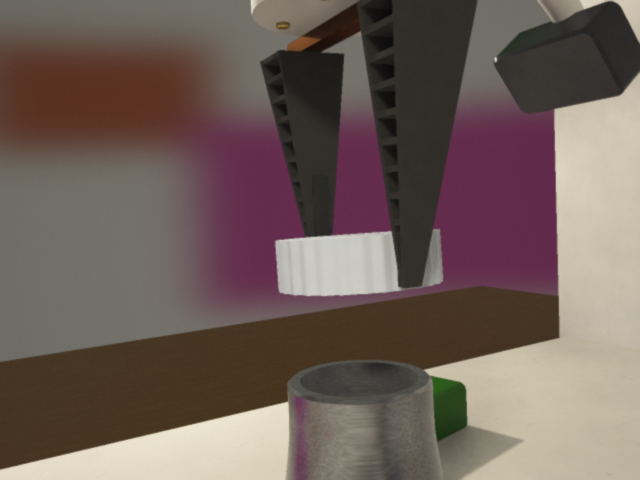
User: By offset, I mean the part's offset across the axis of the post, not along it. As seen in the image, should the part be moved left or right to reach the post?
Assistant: Left

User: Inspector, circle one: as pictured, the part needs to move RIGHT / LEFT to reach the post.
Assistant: Left

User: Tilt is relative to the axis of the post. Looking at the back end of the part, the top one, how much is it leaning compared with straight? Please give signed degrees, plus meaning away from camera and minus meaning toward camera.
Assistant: +3°

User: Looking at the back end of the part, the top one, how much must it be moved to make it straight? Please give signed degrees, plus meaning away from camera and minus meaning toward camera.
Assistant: -3°

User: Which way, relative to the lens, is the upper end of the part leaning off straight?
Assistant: Away from the lens
